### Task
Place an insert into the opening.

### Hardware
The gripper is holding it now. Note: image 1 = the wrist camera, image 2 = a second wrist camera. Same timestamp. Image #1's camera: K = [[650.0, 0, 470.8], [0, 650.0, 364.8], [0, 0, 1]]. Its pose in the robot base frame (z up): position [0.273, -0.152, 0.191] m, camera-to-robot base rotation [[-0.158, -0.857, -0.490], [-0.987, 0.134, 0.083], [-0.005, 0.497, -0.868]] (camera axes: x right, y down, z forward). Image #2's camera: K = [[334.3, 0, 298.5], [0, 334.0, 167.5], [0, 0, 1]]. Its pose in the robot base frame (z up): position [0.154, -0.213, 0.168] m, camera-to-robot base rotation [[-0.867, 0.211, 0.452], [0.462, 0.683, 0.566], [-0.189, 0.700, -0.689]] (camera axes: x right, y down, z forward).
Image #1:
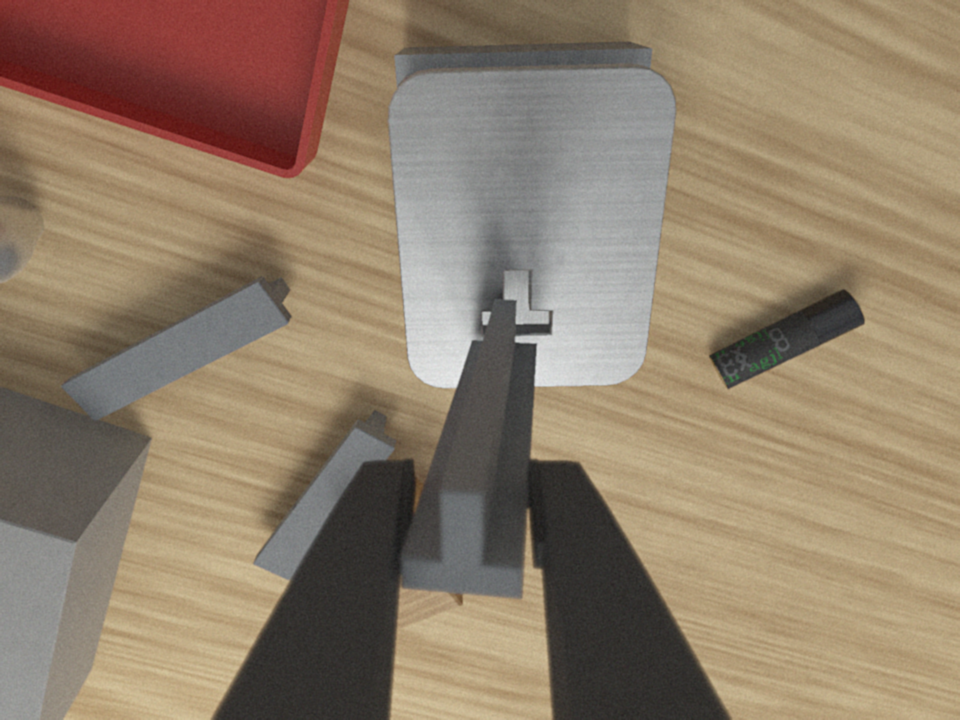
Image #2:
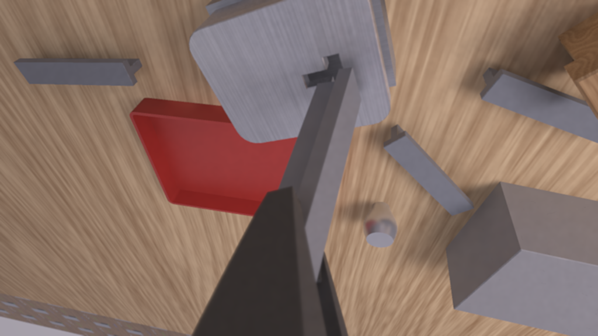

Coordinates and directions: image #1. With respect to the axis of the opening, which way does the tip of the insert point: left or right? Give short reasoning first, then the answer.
Tip at (504, 330)
50 mm back along its center line: (486, 419)
If it were straight, that would be at (515, 448)
The difference has a component of 24.3 px left
At about 5.29 px/mm, that's 24.3 / 5.29 = 4.6 mm
Its back end leans asin(4.6 / 50) = 5° that way, so its tip points right
Answer: Right
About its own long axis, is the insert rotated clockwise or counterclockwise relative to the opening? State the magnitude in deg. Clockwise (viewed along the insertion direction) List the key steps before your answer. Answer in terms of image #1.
Across its tip, its midline runs from (472, 329) to (537, 332)
Matched to the opening, that would run from (472, 330) to (537, 331)
So it's rolled about 1° clockwise
Answer: Clockwise, 1°
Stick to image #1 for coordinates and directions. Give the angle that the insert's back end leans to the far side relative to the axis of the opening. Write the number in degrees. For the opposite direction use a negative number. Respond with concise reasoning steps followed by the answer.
Tip at (504, 330)
50 mm back along its center line: (486, 419)
If it were straight, that would be at (515, 448)
The difference has a component of 30.1 px to the near side
At about 4.31 px/mm, that's 30.1 / 4.31 = 7.0 mm
Its back end leans asin(7.0 / 50) = 8° that way, so its tip points to the far side
Answer: -8
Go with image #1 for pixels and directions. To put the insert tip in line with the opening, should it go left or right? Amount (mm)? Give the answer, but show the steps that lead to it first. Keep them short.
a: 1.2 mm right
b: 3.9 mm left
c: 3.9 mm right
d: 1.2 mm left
Tip at (504, 330), opening at (517, 303)
Gap along the axis ≈ 3.5 mm
Pushed straight in, it lands at (504, 324)
Its miss has a component of 15.1 px left
Scale that way ≈ 3.85 px/mm
Offset = 15.1 / 3.85 = 3.9 mm
Answer: c
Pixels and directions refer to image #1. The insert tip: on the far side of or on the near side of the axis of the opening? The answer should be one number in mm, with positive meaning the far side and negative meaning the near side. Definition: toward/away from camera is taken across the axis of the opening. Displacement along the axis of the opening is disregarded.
5.5
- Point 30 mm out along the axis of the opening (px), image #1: (524, 361)
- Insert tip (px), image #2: (337, 85)
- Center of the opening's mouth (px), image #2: (323, 77)
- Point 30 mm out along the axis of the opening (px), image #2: (312, 118)
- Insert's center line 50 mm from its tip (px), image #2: (308, 178)
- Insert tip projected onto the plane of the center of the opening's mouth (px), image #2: (338, 81)
